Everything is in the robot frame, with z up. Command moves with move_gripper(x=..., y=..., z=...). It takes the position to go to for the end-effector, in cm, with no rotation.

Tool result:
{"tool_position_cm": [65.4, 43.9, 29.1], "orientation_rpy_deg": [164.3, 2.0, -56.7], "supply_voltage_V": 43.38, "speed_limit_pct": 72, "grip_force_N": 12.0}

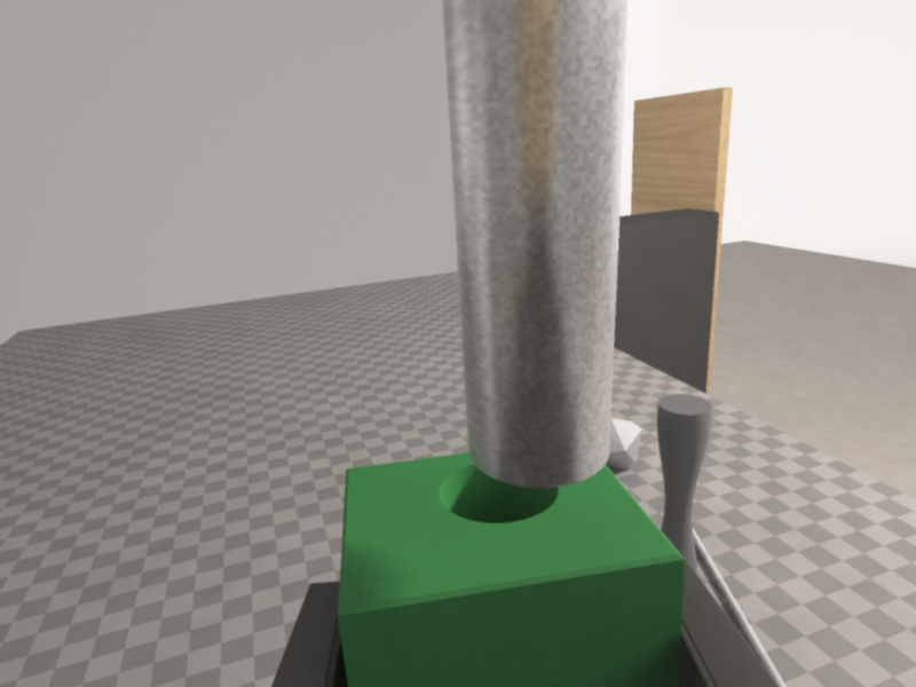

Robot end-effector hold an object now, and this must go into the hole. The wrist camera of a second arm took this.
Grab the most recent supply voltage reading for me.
43.38 V
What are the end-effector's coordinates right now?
[65.4, 43.9, 29.1]
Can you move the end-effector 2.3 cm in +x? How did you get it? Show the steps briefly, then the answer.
Now at [65.4, 43.9, 29.1]
Move by [2.3, 0.0, 0.0]
x: 65.4 + 2.3 = 67.7
y: 43.9 + 0.0 = 43.9
z: 29.1 + 0.0 = 29.1
Answer: move_gripper(x=67.7, y=43.9, z=29.1)
